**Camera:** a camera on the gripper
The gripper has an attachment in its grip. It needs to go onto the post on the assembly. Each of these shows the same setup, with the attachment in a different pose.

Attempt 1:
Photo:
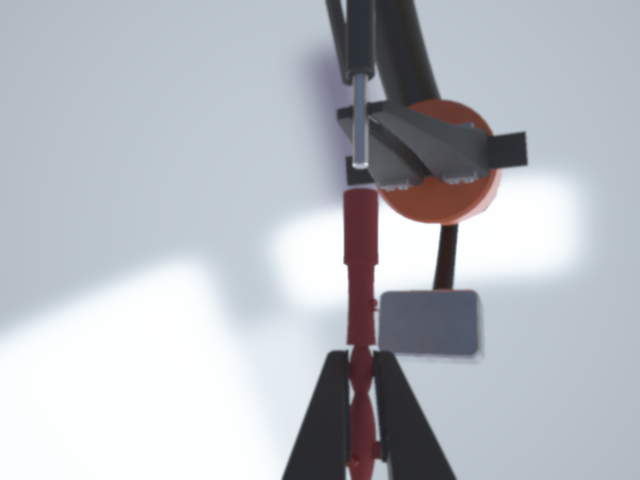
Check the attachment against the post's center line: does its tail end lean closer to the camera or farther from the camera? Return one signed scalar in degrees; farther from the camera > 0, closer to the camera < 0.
0
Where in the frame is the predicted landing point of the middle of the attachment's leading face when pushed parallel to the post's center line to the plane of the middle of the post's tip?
(360, 166)

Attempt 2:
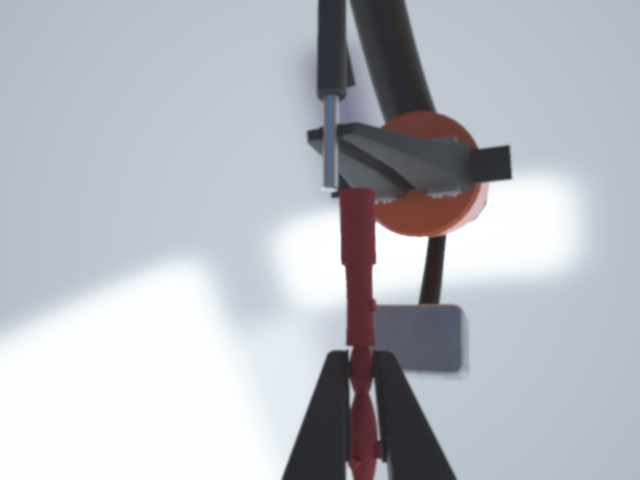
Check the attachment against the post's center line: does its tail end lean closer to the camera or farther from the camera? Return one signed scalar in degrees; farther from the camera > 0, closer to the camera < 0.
1
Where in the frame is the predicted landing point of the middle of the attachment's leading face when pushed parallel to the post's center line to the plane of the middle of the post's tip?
(356, 190)

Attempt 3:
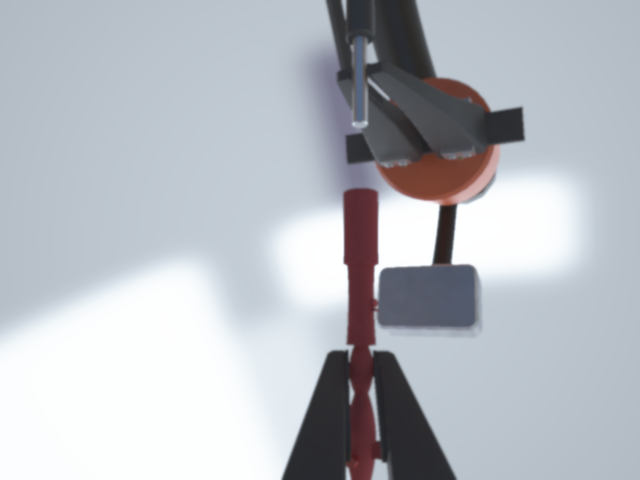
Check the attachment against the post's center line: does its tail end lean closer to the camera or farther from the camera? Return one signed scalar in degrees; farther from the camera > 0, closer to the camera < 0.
0
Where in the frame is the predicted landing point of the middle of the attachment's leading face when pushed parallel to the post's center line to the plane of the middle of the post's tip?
(360, 123)

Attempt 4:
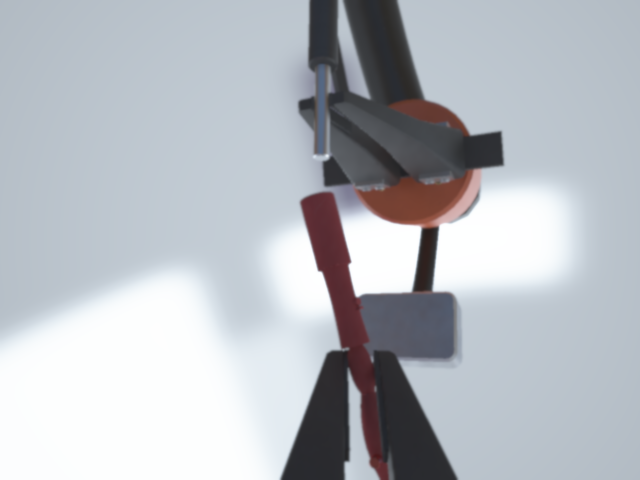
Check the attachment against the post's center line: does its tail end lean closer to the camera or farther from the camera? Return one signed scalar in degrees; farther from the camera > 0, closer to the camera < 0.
1
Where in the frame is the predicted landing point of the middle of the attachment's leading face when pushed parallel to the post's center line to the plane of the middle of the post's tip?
(317, 163)

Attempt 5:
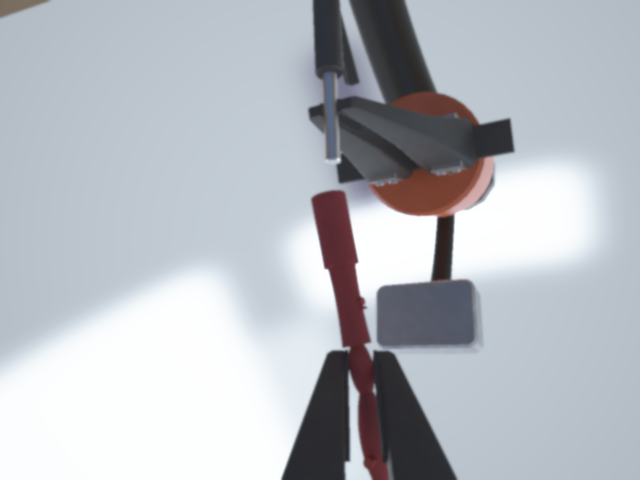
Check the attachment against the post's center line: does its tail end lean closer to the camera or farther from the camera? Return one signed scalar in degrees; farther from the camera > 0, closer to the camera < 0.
0
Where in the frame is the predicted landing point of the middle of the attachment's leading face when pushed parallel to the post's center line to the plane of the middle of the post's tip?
(326, 159)
